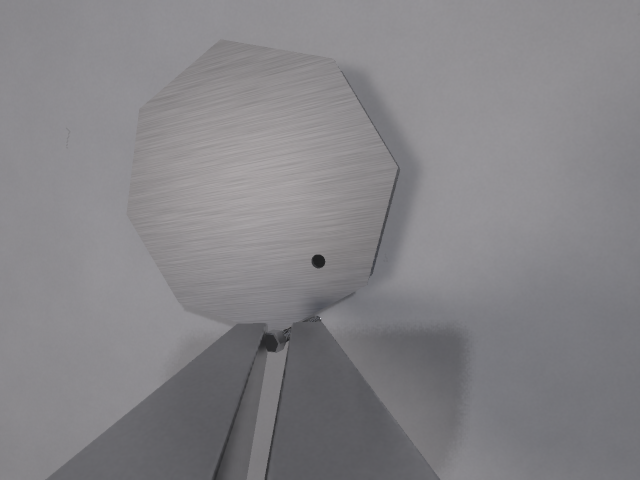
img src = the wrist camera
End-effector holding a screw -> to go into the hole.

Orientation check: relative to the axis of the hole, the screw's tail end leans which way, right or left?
left

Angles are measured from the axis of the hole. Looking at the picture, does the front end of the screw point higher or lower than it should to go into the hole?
lower

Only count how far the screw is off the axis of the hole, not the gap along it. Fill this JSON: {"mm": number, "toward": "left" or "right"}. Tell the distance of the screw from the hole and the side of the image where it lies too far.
{"mm": 1.7, "toward": "right"}

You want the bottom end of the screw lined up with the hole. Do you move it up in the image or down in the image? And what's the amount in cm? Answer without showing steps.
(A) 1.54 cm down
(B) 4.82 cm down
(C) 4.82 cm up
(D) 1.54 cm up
D

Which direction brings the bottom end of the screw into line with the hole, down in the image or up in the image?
up
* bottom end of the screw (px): (317, 320)
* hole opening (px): (318, 261)
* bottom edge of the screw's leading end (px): (317, 325)
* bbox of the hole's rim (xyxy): [311, 254, 325, 268]
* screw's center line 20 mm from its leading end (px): (272, 342)
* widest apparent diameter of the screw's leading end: 11 px
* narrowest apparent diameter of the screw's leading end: 8 px
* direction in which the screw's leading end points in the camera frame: [0.54, -0.09, 0.84]
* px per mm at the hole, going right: 3.3
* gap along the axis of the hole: 0.73 cm
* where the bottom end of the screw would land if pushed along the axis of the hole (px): (323, 311)
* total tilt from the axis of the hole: 18.1°
